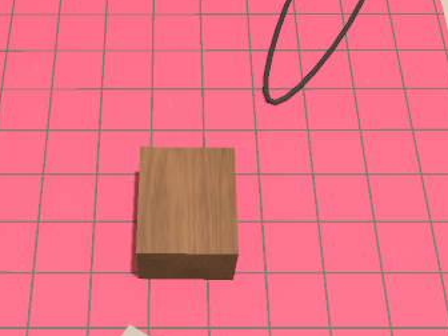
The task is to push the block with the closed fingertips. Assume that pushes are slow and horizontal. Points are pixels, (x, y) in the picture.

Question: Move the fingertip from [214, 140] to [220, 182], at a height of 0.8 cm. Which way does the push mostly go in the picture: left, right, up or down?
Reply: down

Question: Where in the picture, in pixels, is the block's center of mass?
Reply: [186, 213]

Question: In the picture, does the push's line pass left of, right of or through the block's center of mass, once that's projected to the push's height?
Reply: Right of it

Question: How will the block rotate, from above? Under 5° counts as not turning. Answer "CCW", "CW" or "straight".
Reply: CW
